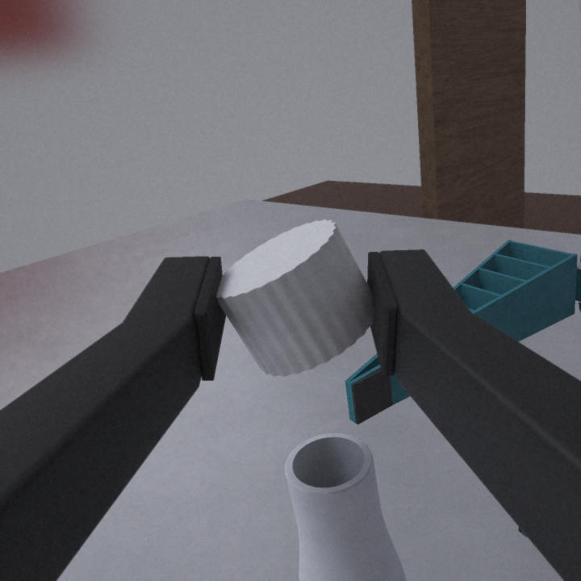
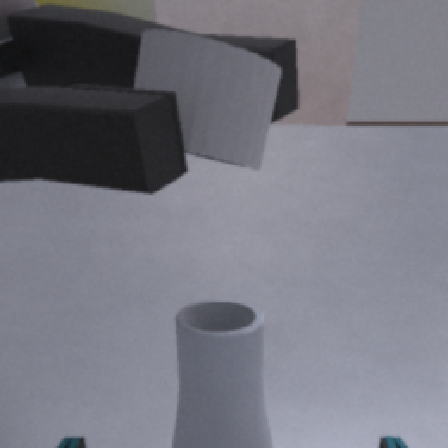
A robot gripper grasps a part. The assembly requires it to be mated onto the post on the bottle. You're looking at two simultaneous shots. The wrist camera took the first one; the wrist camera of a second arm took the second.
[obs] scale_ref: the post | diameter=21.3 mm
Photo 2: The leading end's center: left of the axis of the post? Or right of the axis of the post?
left
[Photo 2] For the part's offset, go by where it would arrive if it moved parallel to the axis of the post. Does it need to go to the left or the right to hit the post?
right
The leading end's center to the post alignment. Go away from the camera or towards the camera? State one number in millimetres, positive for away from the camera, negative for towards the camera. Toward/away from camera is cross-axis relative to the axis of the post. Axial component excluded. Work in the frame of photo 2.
+0.6
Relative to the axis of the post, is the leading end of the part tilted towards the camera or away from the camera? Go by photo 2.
towards
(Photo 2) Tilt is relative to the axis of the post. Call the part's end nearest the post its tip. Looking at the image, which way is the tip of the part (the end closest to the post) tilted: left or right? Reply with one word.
left
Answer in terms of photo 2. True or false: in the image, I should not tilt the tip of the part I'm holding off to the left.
True
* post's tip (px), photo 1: (328, 461)
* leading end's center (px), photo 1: (317, 333)
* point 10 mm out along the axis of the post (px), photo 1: (321, 427)
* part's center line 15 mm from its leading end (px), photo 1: (282, 273)
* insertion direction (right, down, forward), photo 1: [0.18, 0.89, 0.41]
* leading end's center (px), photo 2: (194, 154)
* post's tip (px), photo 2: (219, 315)
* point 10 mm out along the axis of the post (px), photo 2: (218, 275)
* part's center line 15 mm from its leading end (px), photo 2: (209, 74)
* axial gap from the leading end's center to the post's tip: 36.6 mm
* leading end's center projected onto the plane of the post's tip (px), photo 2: (201, 317)
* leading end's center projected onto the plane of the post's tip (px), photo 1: (342, 468)
